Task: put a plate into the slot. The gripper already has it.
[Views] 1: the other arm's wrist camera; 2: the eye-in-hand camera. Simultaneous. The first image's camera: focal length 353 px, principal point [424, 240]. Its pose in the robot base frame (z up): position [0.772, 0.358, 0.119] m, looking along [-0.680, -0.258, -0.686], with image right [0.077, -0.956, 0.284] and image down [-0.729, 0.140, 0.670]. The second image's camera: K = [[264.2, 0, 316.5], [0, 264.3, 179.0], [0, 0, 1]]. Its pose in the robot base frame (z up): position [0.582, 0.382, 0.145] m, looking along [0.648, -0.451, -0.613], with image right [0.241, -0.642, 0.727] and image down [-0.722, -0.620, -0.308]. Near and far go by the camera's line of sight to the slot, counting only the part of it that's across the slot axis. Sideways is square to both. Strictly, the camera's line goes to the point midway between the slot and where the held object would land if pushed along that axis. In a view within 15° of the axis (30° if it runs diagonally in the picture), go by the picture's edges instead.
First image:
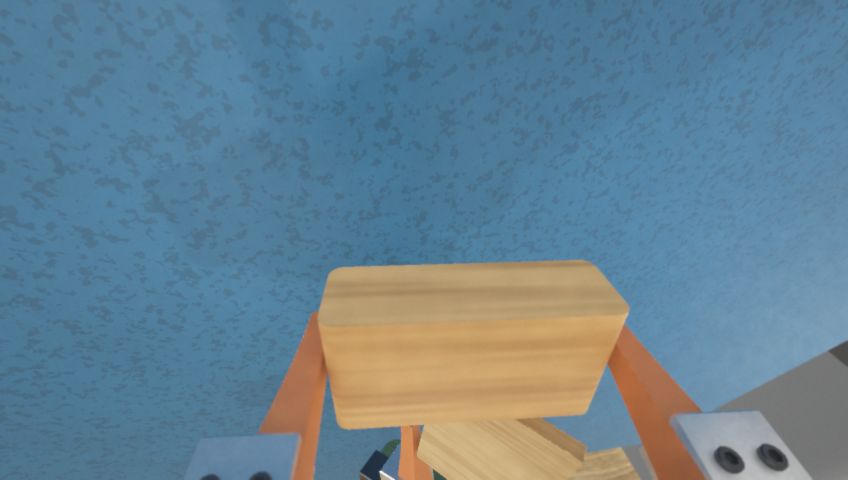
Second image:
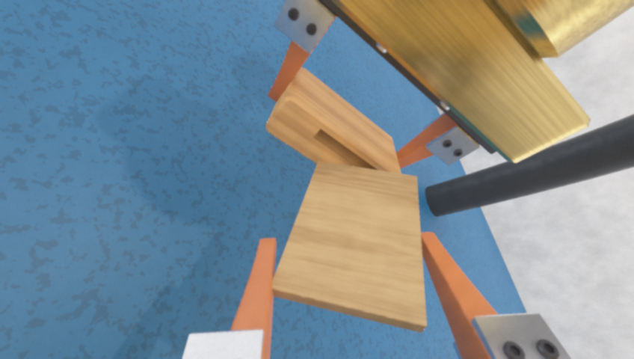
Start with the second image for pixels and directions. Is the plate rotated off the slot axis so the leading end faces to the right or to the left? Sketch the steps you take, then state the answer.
Leading end at [365, 172]
50 mm back along its center line: [350, 269]
If it were straight, that would be at [374, 270]
The difference has a component of 24.2 px to the left
At about 3.16 px/mm, that's 24.2 / 3.16 = 7.7 mm
Its rear end leans asin(7.7 / 50) = 9° that way, so its leading end points to the right
Final answer: Right
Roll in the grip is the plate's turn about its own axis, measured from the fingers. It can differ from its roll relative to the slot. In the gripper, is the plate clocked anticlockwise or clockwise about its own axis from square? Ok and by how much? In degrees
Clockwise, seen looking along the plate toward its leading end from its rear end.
Anticlockwise, 1 degree
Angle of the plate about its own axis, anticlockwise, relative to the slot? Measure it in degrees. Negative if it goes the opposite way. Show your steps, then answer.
Across its leading end, its midline runs from [318, 164] to [415, 180]
Matched to the slot, that would run from [328, 142] to [399, 198]
So it's rolled about 36° anticlockwise
Final answer: 36
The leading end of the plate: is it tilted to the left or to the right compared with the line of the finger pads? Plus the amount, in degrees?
Right, 17 degrees
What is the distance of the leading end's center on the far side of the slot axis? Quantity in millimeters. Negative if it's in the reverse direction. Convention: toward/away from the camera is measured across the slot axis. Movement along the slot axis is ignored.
4.6
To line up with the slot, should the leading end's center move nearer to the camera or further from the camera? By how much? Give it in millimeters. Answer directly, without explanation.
Nearer, 4.6 mm
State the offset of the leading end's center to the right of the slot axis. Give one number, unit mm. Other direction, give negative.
4.1
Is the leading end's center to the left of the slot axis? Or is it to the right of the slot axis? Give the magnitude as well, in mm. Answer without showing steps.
Right, 4.1 mm
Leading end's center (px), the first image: [508, 405]
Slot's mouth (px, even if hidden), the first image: [489, 400]
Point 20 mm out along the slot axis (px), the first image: [482, 439]
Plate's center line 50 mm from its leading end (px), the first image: [472, 472]
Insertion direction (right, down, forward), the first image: [0.02, -0.85, -0.52]
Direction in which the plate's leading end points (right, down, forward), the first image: [0.12, -0.79, -0.60]
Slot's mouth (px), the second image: [355, 160]
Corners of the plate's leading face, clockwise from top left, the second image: [318, 160], [416, 175], [414, 184], [318, 168]
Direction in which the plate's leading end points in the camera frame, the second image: [0.23, -0.65, 0.72]
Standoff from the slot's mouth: 3.5 mm
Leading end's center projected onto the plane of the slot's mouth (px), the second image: [364, 167]
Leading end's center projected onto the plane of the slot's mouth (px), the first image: [510, 398]
